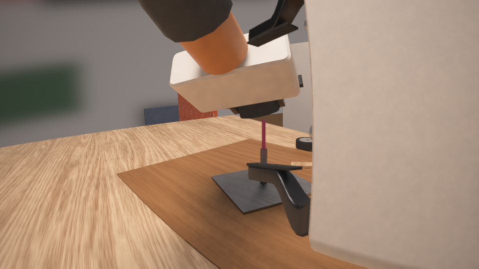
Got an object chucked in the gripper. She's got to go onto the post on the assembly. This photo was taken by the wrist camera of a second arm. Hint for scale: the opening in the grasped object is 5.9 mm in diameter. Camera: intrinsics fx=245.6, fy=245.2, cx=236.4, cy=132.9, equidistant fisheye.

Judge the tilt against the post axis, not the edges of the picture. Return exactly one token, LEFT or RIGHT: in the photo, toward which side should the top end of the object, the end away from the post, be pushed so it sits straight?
RIGHT

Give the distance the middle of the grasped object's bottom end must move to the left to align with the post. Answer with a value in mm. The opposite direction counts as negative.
-4.3

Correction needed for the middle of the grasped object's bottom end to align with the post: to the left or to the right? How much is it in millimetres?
4.3 mm right

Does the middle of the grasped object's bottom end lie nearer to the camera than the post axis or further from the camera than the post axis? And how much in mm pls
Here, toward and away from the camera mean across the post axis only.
Unclear from this view: probably between 3.0 mm nearer and 25.0 mm further. A closer look or another angle would help.

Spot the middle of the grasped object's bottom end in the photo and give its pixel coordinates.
[259, 113]

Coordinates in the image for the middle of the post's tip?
[263, 119]

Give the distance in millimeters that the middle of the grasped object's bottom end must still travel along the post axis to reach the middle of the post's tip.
7.3 mm

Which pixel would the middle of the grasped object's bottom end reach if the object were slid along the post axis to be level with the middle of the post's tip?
[260, 119]
